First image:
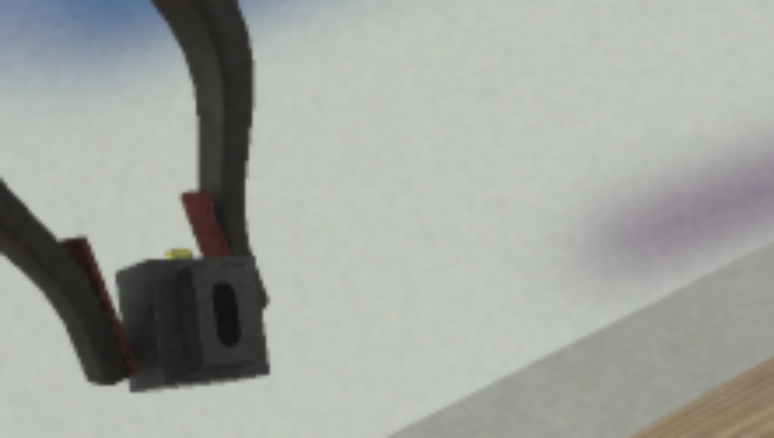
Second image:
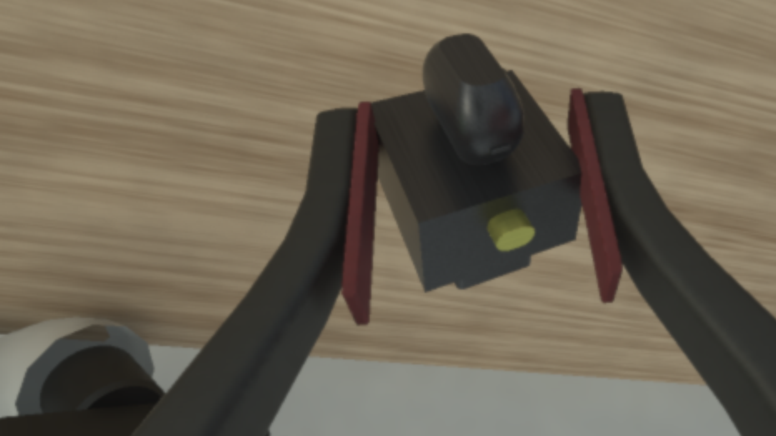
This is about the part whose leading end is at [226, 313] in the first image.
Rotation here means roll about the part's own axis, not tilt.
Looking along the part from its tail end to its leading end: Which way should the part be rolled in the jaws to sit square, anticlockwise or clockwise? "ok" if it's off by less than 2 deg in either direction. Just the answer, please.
Clockwise

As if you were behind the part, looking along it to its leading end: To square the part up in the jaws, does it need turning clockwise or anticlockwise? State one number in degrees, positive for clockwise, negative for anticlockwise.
19.1
